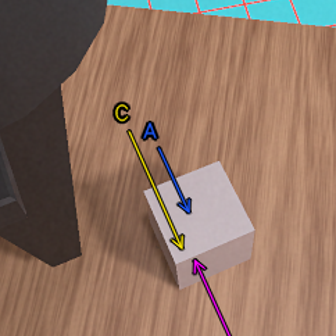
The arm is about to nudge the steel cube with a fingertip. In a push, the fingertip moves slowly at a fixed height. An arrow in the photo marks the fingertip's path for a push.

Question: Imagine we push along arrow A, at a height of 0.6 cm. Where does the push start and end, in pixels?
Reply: From (158, 148) to (188, 211)

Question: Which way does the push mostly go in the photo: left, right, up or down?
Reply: down

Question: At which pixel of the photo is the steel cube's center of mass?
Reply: (199, 226)

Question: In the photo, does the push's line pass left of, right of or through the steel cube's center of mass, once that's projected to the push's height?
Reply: Through it

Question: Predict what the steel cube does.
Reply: It slides along with almost no turn.
